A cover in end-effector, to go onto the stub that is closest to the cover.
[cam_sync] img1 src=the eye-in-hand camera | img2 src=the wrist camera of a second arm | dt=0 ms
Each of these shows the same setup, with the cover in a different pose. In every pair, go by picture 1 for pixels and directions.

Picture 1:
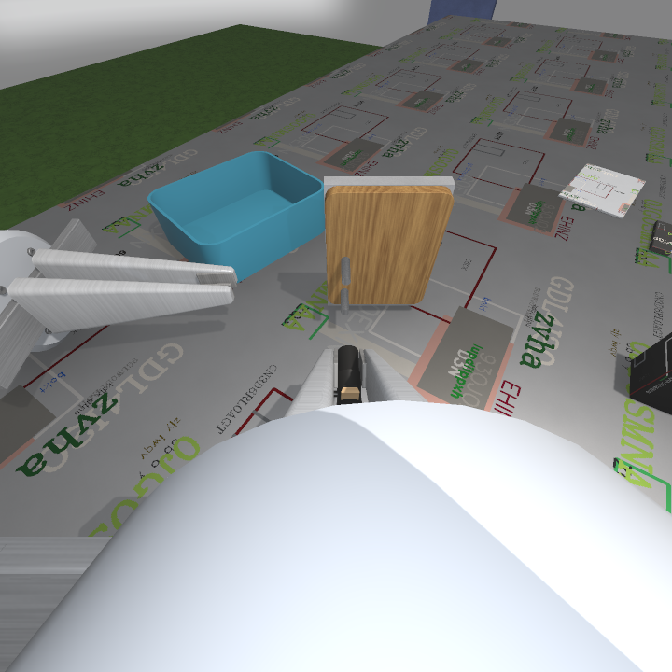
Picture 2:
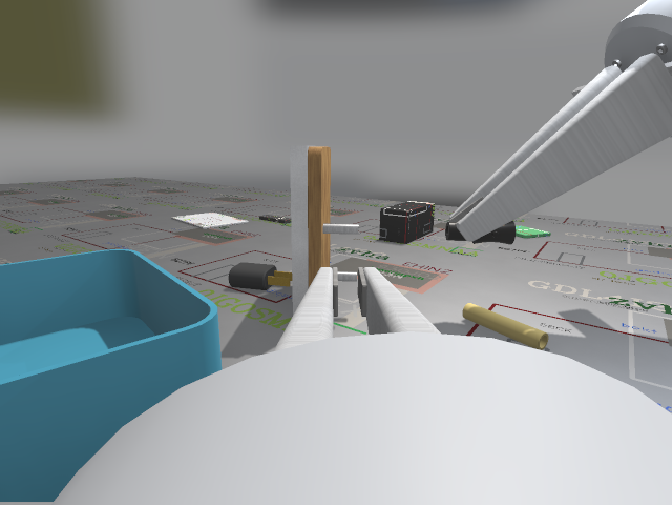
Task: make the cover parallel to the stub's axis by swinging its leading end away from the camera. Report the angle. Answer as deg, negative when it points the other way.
0
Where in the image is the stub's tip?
[346, 281]
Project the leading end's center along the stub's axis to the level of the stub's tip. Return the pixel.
[346, 281]
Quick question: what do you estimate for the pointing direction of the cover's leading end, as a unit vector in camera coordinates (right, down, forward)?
[0.00, -0.81, 0.59]
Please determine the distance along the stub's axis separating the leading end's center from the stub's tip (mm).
53

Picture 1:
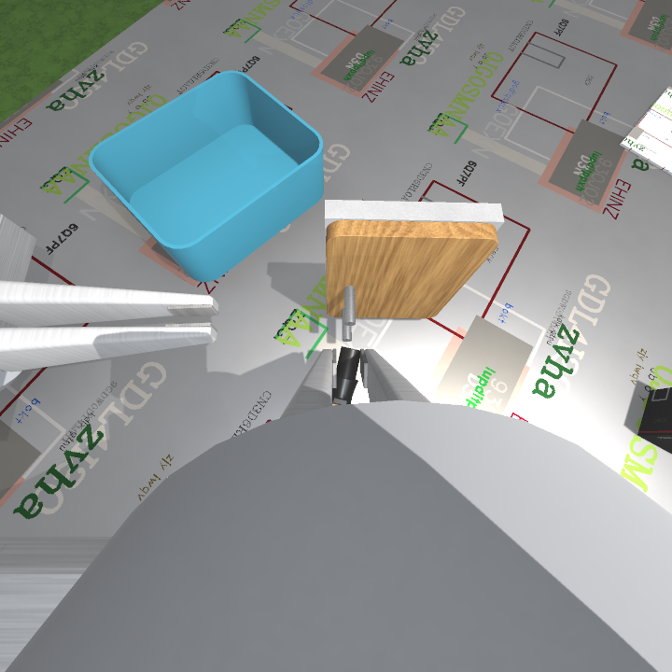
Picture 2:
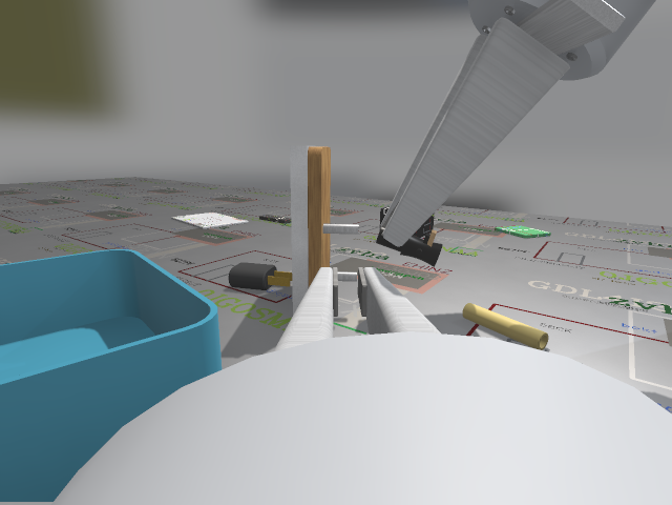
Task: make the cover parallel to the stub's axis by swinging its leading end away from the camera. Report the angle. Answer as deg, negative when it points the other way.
16
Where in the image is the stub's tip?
[350, 323]
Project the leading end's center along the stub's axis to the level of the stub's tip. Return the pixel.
[351, 326]
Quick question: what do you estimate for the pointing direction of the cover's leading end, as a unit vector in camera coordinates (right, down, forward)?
[0.22, -0.98, 0.03]
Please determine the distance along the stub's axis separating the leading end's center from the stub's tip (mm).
13
